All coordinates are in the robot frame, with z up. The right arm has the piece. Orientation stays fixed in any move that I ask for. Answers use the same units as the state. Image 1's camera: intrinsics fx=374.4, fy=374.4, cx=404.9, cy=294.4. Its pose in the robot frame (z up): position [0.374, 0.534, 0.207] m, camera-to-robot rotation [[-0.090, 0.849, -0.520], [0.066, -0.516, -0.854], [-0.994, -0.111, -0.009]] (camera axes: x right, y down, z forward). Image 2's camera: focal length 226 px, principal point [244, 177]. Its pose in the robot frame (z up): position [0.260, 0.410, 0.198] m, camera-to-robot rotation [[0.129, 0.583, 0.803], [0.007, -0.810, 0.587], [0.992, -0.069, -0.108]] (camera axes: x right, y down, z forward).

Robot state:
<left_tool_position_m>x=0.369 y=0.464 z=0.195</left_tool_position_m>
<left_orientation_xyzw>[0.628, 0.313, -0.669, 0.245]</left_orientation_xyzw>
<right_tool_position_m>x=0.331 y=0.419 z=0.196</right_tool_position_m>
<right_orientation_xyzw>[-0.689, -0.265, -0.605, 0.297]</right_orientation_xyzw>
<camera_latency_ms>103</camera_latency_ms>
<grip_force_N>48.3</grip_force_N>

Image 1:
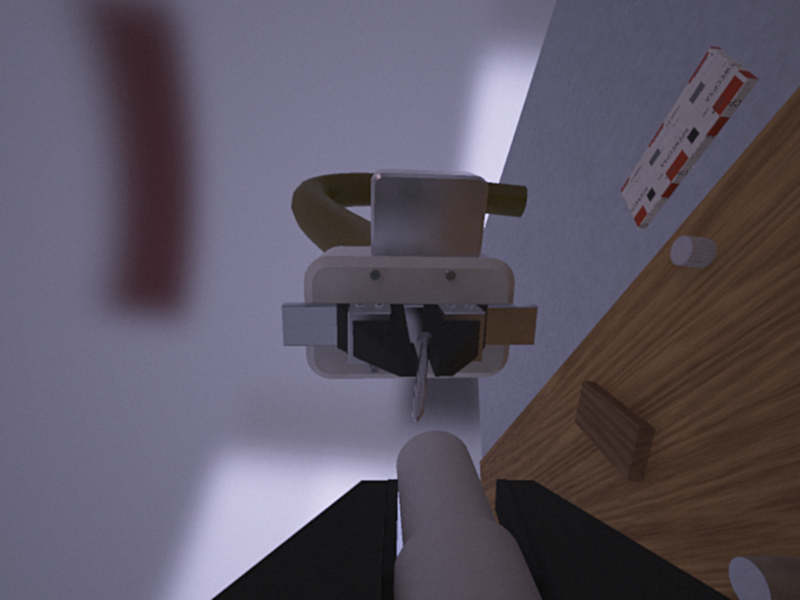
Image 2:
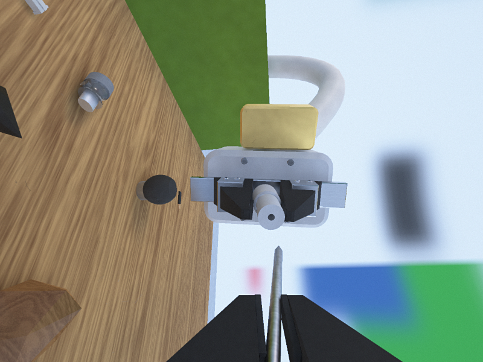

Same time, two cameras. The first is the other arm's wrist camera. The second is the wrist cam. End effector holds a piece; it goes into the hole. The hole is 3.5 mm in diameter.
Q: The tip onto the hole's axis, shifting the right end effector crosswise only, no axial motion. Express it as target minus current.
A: x=-0.003 y=0.003 z=0.000
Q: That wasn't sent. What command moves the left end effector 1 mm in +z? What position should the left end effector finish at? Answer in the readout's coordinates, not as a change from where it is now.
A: x=0.369 y=0.464 z=0.196
